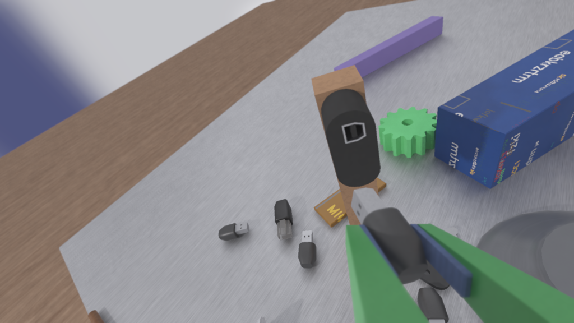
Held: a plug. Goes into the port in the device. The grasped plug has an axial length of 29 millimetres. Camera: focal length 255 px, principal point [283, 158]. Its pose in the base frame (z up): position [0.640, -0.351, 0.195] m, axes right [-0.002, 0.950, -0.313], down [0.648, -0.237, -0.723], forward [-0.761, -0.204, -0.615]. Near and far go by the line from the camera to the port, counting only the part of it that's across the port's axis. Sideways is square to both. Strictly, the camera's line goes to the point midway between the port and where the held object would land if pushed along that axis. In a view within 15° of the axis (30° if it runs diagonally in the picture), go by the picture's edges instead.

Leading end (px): [361, 195]
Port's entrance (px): [354, 132]
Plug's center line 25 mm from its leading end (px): [402, 259]
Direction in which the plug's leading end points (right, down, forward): [-0.20, -0.58, 0.79]
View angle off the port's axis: 37°
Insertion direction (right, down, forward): [0.00, -0.65, 0.76]
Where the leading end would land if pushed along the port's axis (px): [345, 140]
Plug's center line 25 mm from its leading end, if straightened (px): [382, 264]

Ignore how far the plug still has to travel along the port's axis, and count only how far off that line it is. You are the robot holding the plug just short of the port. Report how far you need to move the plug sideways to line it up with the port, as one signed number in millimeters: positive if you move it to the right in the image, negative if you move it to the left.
+5 mm

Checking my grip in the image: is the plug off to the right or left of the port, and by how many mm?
Left, 5 mm

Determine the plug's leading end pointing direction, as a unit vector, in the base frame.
[-0.98, -0.22, 0.00]

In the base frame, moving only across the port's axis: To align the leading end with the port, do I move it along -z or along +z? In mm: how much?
+z, 3 mm

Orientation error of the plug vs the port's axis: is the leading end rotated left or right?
Left

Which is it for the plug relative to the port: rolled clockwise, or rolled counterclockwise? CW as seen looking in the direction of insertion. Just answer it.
Clockwise

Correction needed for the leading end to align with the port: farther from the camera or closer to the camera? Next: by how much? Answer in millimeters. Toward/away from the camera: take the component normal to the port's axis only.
Closer, 3 mm

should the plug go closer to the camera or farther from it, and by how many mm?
closer to the camera, 3 mm
